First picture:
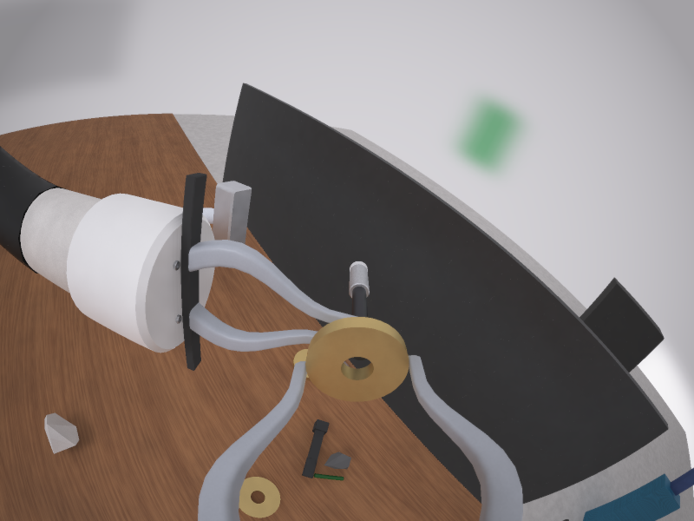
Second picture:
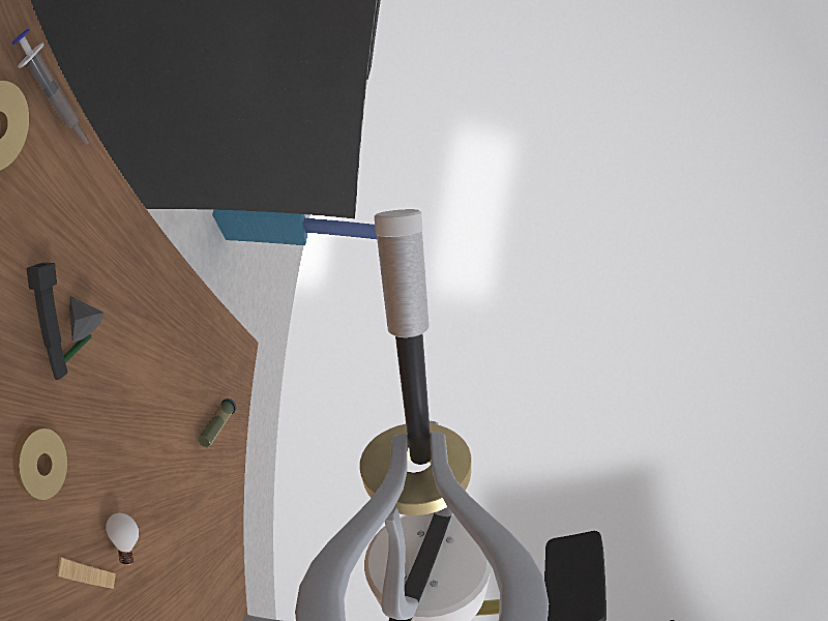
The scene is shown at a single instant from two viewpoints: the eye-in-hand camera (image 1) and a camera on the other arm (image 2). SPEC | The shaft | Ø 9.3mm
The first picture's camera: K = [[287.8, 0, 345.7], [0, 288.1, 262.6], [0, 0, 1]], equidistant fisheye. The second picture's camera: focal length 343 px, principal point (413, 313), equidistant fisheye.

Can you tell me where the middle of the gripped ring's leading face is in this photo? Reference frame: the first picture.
(357, 357)
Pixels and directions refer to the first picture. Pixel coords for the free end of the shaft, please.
(360, 353)
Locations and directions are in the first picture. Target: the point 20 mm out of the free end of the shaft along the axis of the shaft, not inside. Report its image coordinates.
(360, 383)
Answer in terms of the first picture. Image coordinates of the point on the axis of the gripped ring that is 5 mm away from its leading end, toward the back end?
(357, 364)
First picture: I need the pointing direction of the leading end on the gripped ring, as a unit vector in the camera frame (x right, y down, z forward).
[0.03, -0.38, 0.92]
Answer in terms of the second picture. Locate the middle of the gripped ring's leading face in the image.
(415, 458)
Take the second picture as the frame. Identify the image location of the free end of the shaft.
(421, 456)
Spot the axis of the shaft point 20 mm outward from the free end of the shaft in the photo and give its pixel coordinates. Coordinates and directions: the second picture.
(423, 484)
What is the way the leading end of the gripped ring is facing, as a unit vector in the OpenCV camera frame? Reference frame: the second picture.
[-0.09, -0.91, -0.40]
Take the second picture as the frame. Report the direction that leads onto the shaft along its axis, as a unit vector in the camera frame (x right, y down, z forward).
[-0.08, -0.91, -0.40]
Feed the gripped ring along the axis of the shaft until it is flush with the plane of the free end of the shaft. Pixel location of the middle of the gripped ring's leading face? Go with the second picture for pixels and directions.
(414, 458)
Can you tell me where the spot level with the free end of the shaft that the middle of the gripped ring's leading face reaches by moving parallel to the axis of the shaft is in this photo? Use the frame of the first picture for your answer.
(357, 356)
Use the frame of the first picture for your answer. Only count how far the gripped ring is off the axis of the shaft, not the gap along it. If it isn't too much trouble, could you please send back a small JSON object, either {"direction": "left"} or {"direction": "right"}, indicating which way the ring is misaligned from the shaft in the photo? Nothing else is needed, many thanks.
{"direction": "left"}
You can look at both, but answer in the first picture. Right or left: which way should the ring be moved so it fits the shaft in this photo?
right
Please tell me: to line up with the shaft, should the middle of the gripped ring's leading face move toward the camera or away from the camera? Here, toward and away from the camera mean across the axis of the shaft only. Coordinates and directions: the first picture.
Toward
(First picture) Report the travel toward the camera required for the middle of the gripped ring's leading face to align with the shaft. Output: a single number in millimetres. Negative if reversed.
2.3
